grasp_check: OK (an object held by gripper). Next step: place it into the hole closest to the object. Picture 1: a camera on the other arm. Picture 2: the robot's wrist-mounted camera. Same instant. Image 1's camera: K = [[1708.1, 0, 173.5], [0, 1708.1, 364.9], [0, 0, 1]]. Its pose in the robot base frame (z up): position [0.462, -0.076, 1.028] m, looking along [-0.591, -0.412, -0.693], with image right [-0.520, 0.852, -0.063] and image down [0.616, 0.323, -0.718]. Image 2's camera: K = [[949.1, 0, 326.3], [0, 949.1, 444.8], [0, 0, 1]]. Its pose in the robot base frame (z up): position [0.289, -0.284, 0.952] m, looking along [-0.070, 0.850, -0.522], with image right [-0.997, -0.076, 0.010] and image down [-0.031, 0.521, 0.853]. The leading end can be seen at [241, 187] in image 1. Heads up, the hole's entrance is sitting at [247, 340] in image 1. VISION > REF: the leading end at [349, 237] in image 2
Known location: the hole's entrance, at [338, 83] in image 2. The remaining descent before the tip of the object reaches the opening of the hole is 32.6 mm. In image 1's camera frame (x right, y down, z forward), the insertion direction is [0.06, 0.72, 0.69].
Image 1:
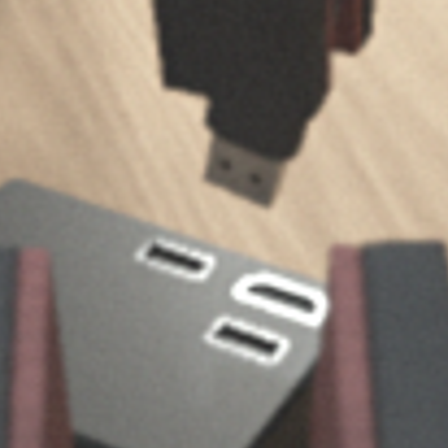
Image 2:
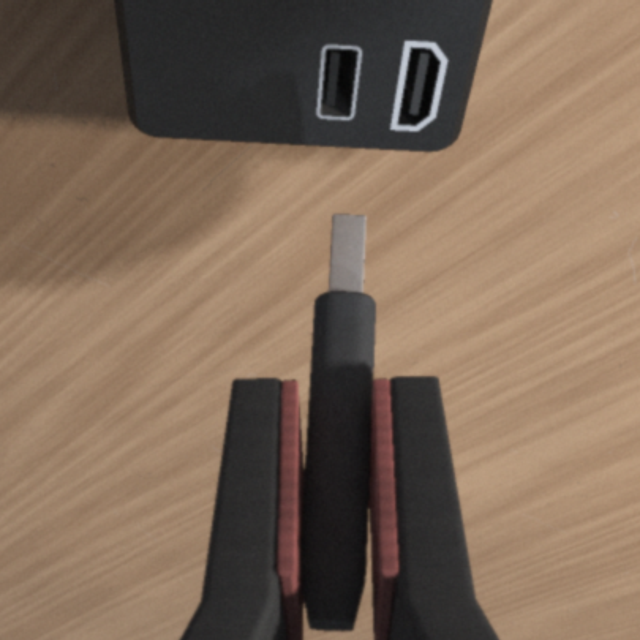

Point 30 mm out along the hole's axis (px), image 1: [240, 204]
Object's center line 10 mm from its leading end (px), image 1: [250, 143]
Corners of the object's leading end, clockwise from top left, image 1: [213, 163], [280, 194], [269, 211], [201, 181]
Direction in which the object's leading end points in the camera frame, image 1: [-0.12, 0.59, 0.79]
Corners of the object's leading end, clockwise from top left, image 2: [332, 212], [366, 214], [364, 259], [333, 258]
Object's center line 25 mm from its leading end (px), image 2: [341, 407]
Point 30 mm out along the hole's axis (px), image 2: [342, 224]
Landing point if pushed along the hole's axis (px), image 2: [344, 82]
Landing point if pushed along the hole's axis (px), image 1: [247, 336]

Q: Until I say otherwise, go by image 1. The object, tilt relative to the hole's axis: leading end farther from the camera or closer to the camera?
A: Farther

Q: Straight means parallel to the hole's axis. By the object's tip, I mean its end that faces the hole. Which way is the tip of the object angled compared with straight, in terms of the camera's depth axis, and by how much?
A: Away from the camera, 9°

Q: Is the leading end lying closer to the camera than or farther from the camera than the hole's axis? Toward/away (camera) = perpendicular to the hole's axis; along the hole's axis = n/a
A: Farther

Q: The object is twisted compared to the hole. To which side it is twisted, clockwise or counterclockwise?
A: Counterclockwise

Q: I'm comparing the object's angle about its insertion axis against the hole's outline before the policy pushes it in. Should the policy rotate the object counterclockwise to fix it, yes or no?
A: No.

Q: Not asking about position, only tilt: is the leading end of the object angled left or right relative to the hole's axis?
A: Left

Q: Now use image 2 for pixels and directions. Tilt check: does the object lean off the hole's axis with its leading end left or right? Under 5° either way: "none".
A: none
